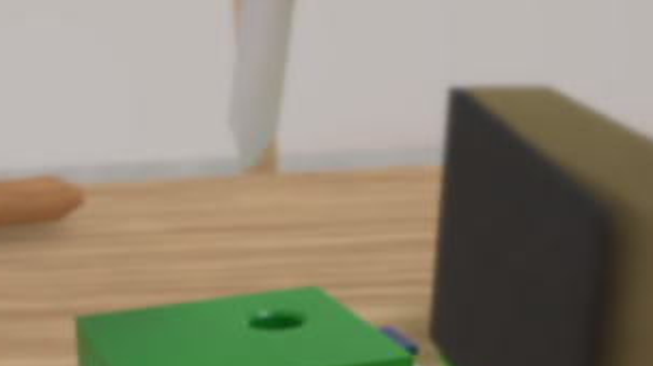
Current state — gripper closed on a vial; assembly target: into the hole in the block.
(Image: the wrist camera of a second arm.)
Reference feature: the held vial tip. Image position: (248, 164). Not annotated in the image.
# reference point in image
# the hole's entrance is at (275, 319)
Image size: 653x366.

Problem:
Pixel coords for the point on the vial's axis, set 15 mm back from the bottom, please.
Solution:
(258, 84)
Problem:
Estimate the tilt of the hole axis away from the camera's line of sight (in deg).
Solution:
71.7
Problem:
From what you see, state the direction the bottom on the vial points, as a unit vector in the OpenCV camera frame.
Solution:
[-0.05, 0.93, 0.37]
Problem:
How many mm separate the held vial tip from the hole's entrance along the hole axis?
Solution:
29 mm
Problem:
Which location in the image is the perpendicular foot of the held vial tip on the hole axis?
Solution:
(267, 161)
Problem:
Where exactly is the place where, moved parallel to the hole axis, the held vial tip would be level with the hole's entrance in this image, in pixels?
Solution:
(256, 324)
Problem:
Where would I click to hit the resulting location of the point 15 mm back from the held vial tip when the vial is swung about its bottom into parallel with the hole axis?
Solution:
(244, 79)
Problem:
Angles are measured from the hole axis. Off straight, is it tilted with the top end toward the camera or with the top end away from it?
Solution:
Top toward
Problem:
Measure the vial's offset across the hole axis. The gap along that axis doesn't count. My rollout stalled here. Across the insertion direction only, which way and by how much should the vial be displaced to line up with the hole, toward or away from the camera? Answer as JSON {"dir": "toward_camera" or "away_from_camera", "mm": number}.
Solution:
{"dir": "away_from_camera", "mm": 2}
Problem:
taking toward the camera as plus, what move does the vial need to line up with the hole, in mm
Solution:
-2 mm
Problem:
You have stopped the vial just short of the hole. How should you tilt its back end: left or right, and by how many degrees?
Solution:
Left, 8.8°
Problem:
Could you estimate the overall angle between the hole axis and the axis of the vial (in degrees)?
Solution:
14.7
